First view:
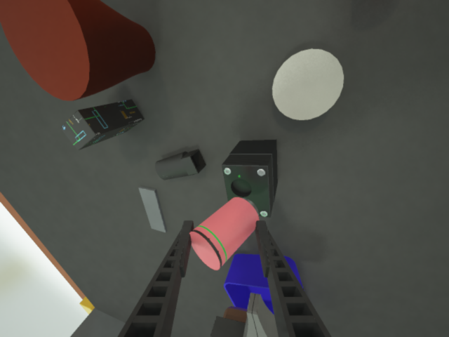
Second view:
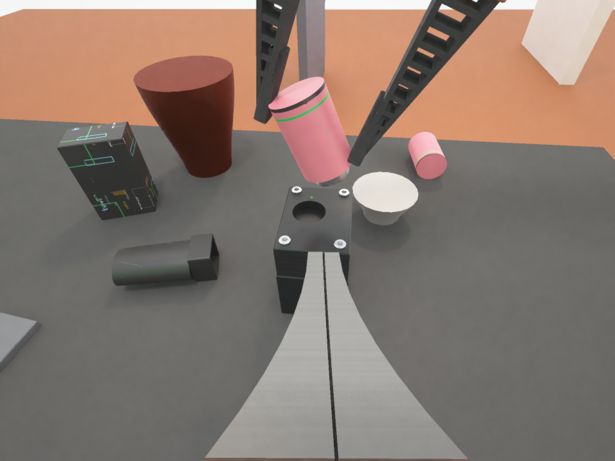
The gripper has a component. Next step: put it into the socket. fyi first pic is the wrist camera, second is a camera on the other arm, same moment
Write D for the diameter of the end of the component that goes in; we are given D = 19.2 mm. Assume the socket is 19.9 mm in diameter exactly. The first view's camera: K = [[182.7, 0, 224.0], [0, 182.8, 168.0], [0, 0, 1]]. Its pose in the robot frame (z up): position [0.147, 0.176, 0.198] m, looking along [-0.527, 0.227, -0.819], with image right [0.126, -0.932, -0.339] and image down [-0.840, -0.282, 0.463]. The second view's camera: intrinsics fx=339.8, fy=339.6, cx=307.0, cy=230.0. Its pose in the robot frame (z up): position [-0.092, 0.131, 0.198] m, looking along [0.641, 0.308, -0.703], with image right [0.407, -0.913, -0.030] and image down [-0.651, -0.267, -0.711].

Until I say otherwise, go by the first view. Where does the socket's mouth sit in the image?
(241, 188)
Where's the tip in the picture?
(248, 208)
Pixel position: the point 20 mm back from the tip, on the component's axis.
(231, 224)
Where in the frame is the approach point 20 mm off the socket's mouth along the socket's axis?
(234, 201)
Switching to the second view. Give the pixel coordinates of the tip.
(332, 175)
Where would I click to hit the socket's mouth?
(309, 211)
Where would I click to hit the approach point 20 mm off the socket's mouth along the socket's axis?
(308, 184)
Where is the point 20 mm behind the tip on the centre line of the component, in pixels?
(318, 143)
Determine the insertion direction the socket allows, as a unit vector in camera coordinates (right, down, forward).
[0.03, 0.71, 0.70]
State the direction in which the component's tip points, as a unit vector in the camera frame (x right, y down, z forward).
[0.40, 0.69, 0.60]
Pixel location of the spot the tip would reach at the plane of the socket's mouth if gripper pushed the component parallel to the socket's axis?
(331, 213)
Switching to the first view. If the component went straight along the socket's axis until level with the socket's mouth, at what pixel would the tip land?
(255, 189)
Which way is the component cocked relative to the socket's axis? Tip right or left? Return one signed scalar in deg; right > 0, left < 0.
20.3
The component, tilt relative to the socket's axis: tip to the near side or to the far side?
Near side
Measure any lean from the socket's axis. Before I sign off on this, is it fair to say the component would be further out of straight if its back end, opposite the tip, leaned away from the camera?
Yes
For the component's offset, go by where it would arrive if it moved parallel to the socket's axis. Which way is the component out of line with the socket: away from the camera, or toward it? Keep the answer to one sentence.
It is out of line toward the camera.
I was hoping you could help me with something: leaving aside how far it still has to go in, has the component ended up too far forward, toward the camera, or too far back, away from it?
forward
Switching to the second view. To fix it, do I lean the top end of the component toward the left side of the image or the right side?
Right side
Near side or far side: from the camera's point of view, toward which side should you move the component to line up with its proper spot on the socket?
Far side
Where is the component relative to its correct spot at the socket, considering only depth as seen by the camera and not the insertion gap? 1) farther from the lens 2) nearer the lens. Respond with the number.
2
